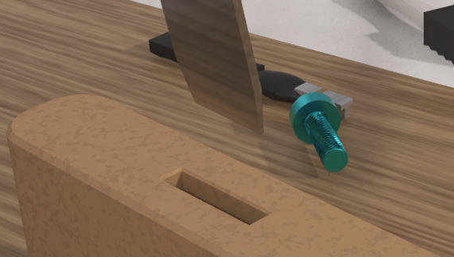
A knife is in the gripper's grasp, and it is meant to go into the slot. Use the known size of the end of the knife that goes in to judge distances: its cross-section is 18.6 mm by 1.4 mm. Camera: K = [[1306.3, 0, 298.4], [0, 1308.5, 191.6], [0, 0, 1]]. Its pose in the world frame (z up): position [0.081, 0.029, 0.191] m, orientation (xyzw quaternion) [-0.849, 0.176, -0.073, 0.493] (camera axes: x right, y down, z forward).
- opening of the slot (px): [214, 194]
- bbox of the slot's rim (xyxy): [162, 168, 269, 223]
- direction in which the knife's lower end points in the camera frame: [0.18, 0.79, 0.59]
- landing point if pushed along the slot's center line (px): [235, 204]
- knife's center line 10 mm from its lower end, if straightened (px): [223, 56]

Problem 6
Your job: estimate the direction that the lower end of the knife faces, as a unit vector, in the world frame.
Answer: [0.16, 0.06, -0.99]

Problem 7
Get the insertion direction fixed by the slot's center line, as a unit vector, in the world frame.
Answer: [0.00, 0.00, -1.00]

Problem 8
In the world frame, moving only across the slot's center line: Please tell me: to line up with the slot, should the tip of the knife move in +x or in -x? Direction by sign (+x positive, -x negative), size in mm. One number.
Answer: -2.1

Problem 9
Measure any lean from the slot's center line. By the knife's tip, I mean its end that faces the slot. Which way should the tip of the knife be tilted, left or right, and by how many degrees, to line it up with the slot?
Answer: Left, 8 degrees

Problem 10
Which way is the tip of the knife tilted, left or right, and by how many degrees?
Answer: Right, 8 degrees

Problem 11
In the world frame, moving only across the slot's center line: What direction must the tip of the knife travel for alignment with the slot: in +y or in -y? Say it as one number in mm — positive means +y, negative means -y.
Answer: 4.5

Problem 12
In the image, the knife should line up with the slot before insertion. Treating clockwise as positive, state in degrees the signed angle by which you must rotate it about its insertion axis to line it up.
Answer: -2°

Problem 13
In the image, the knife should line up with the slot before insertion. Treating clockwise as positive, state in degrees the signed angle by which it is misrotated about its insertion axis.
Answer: +2°

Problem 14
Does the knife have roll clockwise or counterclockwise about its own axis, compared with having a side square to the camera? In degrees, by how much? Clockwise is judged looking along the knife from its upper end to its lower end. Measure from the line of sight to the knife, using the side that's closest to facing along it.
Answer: 32° counterclockwise

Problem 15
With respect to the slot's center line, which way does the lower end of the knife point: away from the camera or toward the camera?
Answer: away

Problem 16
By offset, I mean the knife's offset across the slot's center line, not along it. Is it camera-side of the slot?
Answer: Yes.

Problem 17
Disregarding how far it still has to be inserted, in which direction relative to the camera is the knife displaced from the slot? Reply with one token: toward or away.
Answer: toward
